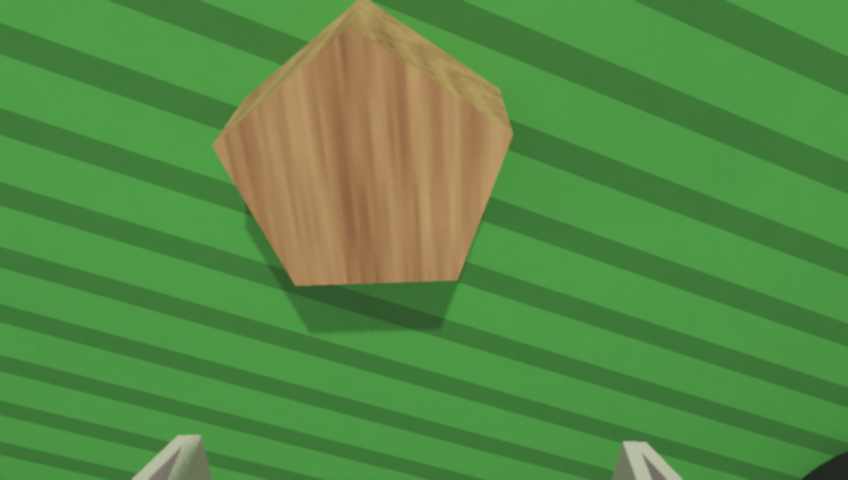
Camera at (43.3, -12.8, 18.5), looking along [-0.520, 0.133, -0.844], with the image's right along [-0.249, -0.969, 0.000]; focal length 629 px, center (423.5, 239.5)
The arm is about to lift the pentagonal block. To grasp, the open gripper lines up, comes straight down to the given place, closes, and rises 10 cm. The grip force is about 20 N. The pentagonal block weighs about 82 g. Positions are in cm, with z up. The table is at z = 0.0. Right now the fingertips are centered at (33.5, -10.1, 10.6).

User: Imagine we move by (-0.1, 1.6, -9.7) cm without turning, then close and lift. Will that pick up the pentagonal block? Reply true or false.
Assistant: true
